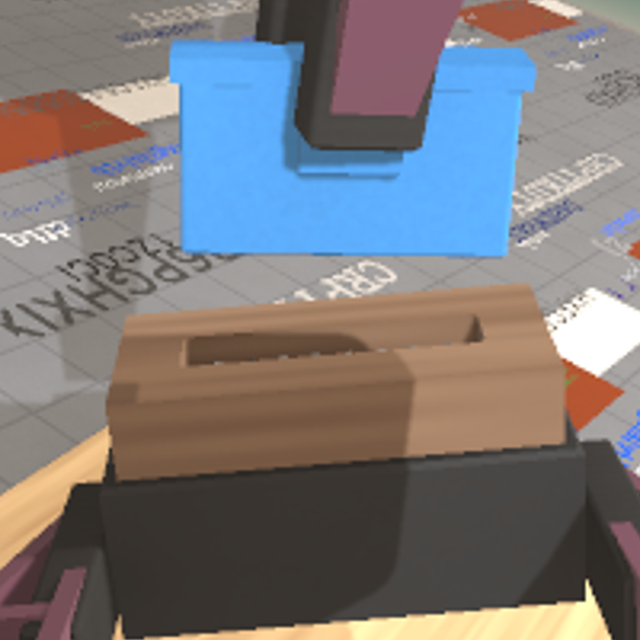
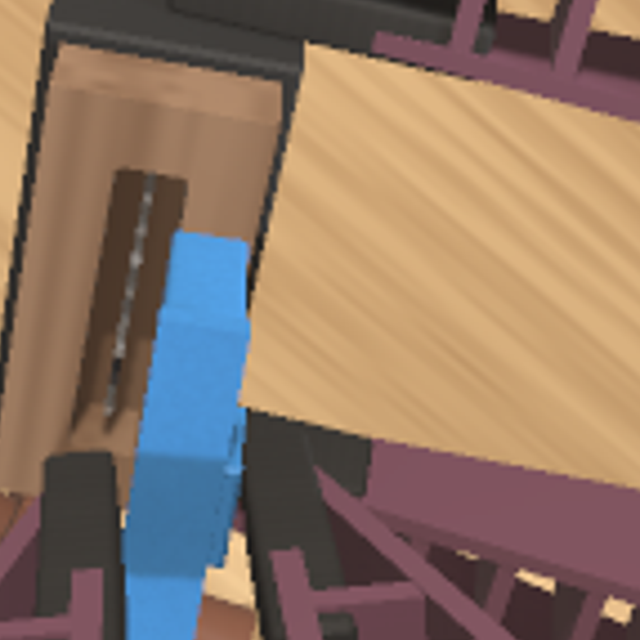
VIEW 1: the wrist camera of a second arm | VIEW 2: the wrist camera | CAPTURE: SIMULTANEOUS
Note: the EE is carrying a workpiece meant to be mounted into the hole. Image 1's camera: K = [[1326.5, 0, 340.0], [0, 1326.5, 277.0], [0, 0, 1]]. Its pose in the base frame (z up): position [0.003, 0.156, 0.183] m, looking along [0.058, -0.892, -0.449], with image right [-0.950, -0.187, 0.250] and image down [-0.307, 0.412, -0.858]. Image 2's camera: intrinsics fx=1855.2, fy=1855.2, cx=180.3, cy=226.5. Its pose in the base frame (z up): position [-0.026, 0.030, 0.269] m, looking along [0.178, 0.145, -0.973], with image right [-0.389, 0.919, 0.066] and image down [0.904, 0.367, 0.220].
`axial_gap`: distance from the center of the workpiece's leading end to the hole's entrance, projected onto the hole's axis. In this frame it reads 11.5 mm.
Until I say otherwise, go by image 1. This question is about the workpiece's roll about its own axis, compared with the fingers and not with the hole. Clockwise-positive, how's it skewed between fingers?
+13°

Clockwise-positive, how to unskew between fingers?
-13°

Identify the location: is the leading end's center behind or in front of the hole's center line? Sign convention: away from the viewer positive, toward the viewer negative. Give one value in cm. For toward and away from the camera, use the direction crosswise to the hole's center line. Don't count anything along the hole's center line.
-0.5

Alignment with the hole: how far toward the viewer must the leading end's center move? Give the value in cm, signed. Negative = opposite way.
-0.5

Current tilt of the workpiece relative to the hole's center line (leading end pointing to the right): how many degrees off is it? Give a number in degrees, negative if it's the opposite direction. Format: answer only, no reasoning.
-6

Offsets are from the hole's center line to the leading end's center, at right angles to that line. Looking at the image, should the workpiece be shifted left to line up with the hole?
Yes

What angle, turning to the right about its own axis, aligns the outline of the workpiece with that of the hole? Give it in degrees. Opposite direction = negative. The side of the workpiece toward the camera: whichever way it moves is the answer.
-1

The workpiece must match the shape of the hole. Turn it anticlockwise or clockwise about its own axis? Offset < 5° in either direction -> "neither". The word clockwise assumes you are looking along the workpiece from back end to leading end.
neither

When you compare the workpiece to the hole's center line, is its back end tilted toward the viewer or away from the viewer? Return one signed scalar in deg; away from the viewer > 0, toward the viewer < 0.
0
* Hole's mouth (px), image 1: x=331, y=339
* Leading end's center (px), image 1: x=343, y=244
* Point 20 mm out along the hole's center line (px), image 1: x=314, y=130
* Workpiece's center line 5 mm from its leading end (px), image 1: x=345, y=188
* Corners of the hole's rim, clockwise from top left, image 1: x=183, y=337, x=476, y=313, x=485, y=341, x=179, y=367
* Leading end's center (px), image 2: x=183, y=395
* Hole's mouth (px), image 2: x=125, y=318
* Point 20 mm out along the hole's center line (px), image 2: x=100, y=469
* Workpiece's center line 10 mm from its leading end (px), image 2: x=176, y=464
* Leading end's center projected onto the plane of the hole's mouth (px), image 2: x=192, y=313
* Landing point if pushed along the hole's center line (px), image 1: x=352, y=364
